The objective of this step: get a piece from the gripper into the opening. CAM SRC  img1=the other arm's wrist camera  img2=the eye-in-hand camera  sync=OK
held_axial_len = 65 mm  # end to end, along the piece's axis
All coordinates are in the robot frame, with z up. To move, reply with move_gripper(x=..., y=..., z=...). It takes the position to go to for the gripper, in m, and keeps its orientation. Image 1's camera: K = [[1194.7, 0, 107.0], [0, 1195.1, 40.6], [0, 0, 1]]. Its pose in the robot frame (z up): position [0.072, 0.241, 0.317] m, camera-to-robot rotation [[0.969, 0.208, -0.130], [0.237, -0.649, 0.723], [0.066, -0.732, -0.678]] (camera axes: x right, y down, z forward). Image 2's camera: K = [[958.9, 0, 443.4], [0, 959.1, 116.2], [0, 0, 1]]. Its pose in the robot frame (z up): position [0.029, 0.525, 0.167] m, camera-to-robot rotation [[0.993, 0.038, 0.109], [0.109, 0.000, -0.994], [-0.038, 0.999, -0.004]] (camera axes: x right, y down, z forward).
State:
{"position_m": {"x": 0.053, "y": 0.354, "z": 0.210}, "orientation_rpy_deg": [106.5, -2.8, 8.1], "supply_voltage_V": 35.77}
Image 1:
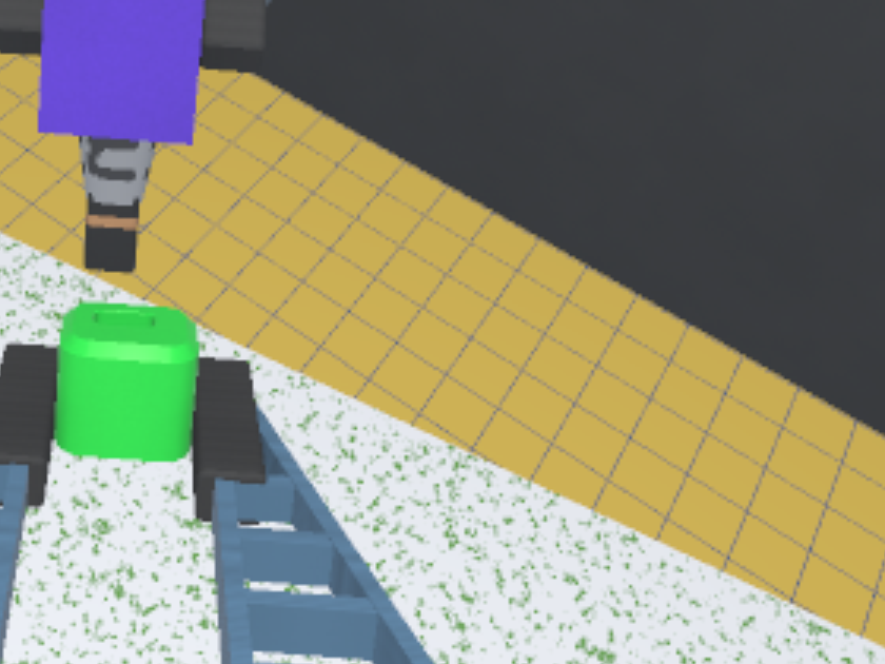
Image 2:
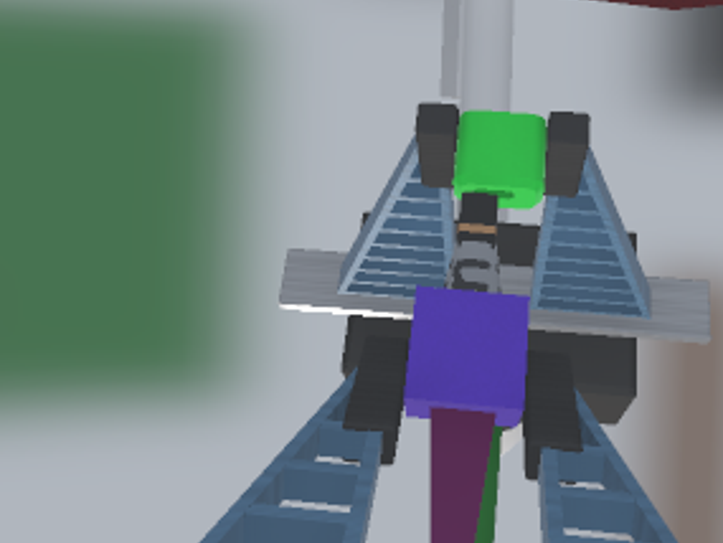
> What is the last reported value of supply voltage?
35.77 V
